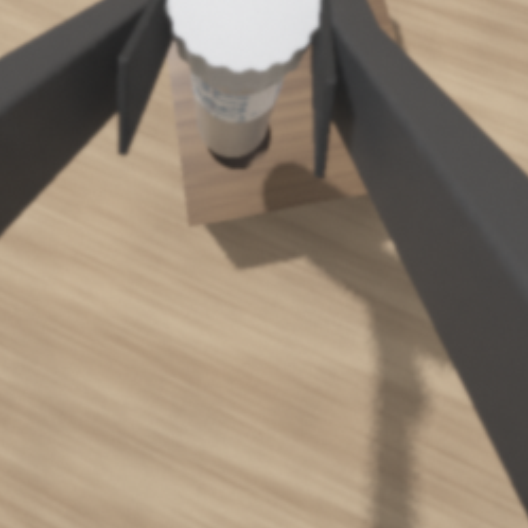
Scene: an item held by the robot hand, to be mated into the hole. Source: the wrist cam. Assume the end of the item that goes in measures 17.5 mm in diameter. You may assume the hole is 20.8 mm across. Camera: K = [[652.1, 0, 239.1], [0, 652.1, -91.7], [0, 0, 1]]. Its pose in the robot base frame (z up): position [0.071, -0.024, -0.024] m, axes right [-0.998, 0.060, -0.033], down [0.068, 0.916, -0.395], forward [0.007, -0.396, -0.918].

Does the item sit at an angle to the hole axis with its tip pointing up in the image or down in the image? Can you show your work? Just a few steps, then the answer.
Tip at (232, 120)
50 mm back along its center line: (237, 62)
If it were straight, that would be at (220, 94)
The difference has a component of 31.4 px up in the image
At about 5.64 px/mm, that's 31.4 / 5.64 = 5.6 mm
Its tail end leans asin(5.6 / 50) = 6° that way, so its tip points down in the image
Final answer: Down

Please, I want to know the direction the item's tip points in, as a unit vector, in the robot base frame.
[0.07, 0.11, -0.99]

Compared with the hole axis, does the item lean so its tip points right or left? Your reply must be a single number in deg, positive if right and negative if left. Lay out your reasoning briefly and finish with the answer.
Tip at (232, 120)
50 mm back along its center line: (237, 62)
If it were straight, that would be at (220, 94)
The difference has a component of 17.4 px right
At about 5.51 px/mm, that's 17.4 / 5.51 = 3.2 mm
Its tail end leans asin(3.2 / 50) = 4° that way, so its tip points left
Final answer: -4

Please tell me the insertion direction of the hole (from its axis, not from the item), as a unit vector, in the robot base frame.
[0.00, 0.00, -1.00]

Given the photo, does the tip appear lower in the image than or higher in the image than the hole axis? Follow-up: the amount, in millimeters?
Lower, 0.1 mm

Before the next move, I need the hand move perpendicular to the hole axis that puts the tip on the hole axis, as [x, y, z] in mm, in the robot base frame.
[0.2, -0.1, 0.0]
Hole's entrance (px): (238, 134)
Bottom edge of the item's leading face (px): (232, 153)
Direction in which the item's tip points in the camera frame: [-0.03, 0.49, 0.87]

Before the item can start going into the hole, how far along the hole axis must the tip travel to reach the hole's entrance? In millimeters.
Unclear when looking along the axis: roughly 41 to 64 mm. A side view would settle it.
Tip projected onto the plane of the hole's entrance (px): (238, 134)
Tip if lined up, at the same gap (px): (231, 120)
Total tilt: 7 degrees
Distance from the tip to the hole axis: 0.2 mm
